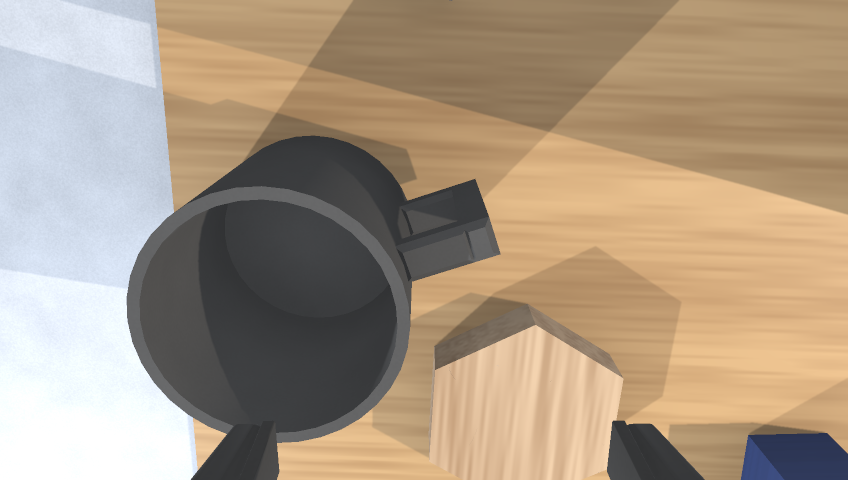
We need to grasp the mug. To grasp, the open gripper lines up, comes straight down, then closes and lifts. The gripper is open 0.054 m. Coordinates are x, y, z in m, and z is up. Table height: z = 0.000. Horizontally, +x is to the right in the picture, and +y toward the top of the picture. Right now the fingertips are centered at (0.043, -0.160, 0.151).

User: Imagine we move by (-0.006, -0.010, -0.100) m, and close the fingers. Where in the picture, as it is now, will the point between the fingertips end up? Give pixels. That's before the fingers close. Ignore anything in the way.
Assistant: (415, 276)

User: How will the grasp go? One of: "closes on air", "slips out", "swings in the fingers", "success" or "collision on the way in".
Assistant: success

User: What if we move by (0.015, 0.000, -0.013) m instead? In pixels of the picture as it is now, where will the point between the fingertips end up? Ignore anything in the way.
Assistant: (522, 399)

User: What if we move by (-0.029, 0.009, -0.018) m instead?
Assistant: (285, 343)
